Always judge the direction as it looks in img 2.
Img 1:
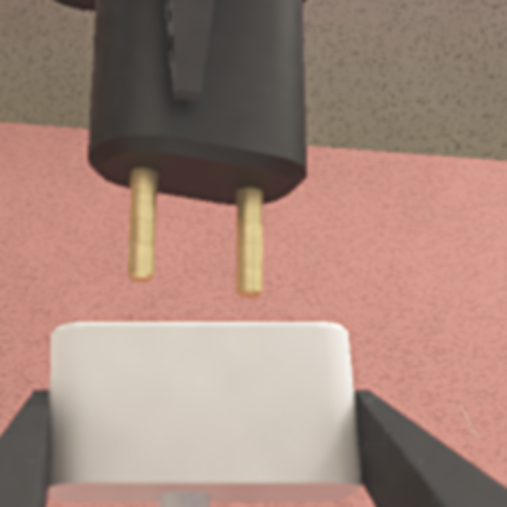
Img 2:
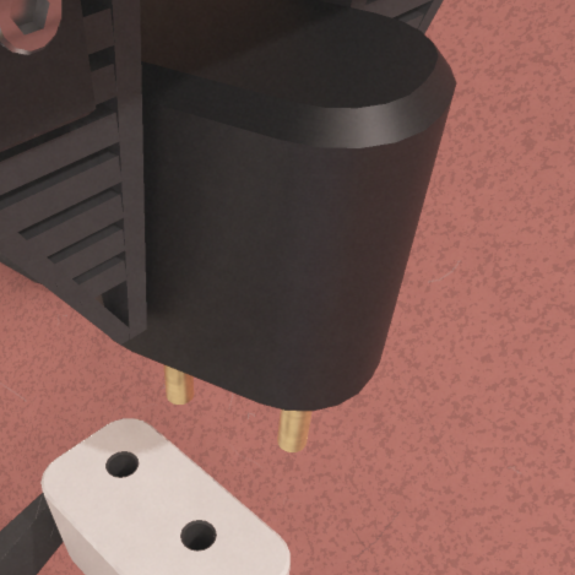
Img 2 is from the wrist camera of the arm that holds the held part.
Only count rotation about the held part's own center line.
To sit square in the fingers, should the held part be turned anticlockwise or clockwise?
Clockwise
